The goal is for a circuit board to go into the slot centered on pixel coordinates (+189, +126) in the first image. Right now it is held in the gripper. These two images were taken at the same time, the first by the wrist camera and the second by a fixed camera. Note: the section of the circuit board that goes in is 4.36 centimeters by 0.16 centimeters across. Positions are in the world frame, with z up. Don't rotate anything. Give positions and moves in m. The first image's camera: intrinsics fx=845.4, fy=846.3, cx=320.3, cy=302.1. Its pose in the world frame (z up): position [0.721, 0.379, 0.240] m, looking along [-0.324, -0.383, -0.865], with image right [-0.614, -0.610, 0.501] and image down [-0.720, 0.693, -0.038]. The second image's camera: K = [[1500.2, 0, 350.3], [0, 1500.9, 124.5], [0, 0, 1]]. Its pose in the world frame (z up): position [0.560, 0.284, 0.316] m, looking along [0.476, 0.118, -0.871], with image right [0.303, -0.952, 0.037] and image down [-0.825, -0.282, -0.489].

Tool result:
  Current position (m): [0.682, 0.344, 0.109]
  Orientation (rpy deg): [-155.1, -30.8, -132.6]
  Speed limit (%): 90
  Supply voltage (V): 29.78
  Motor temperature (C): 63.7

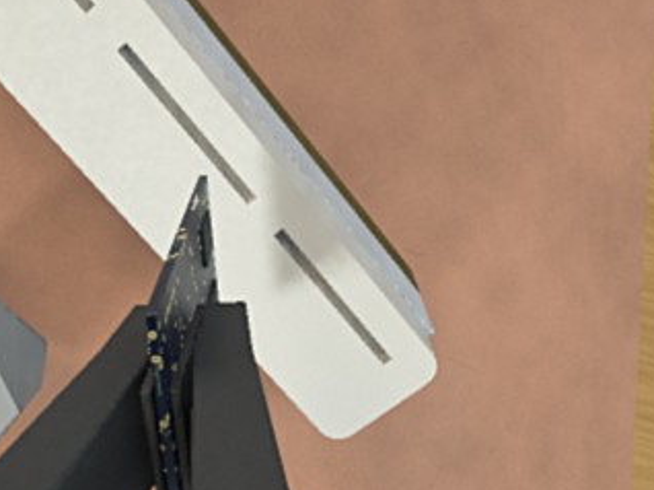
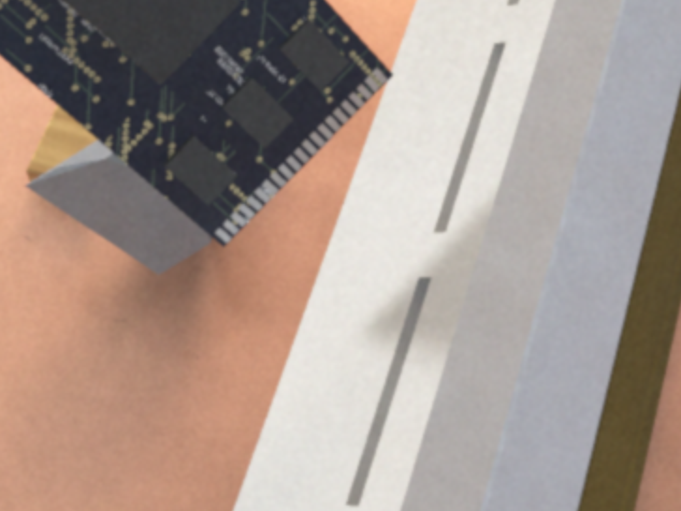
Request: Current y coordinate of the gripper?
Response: 0.344

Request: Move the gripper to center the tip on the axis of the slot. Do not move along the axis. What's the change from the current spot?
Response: [0.024, -0.008, 0.006]
